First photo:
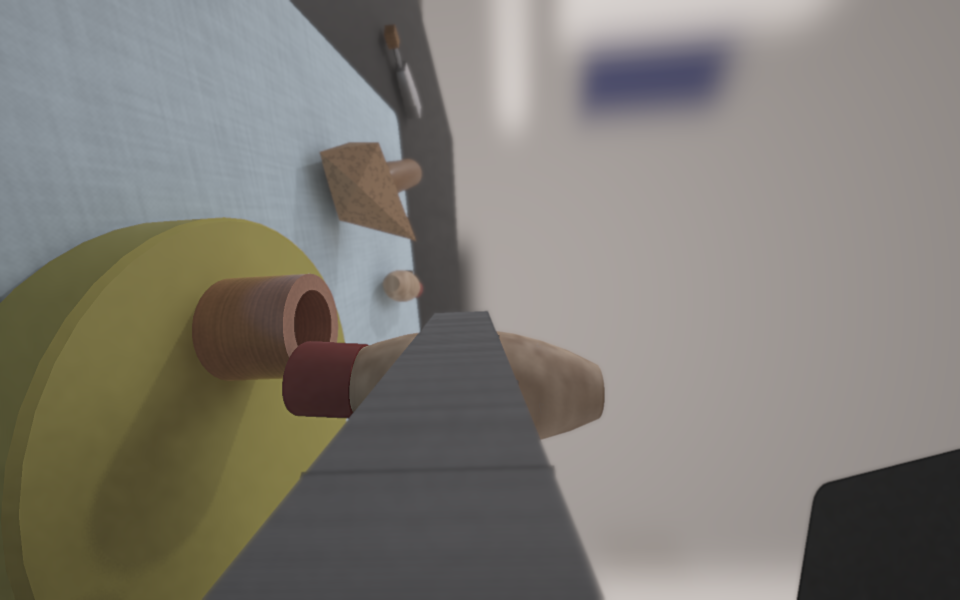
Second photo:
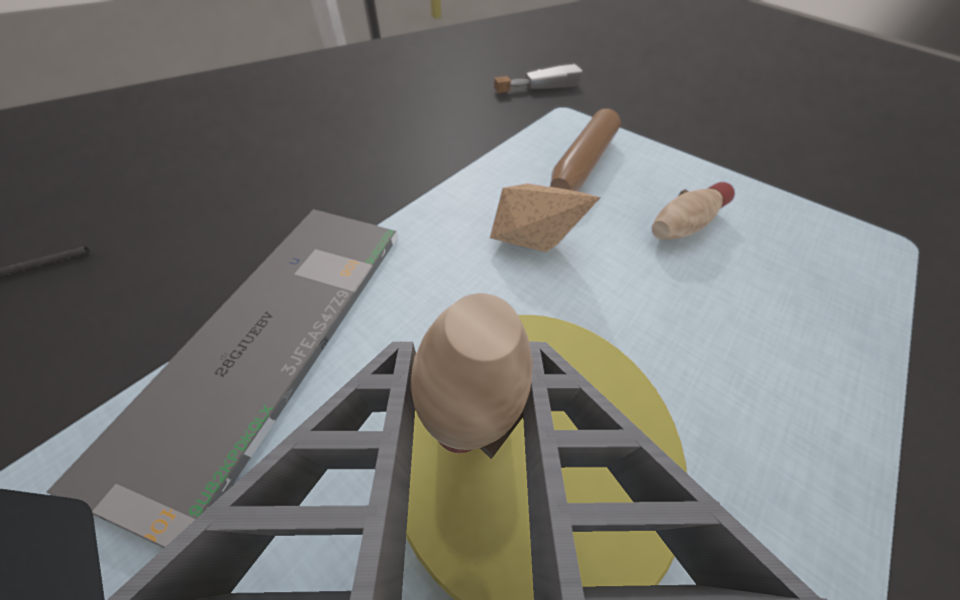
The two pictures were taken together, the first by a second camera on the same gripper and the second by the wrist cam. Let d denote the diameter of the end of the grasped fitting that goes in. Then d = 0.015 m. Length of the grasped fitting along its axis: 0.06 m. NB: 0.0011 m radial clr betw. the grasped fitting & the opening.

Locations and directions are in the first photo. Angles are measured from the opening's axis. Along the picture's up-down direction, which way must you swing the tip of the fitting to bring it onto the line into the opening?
Downward

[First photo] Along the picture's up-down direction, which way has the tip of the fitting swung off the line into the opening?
Upward

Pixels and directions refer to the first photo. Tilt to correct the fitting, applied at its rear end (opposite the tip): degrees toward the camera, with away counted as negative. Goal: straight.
2°

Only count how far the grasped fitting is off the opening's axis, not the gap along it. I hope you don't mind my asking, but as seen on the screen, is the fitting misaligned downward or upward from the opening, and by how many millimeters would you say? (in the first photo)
Downward, 11.5 mm

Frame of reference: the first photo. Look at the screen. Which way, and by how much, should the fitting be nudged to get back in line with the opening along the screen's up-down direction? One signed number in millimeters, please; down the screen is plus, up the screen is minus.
-11.5 mm

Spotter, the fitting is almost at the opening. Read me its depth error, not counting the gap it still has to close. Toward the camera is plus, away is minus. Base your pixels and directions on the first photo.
+11.0 mm

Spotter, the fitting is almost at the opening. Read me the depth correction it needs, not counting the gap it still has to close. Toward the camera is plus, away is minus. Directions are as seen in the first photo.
-11.0 mm
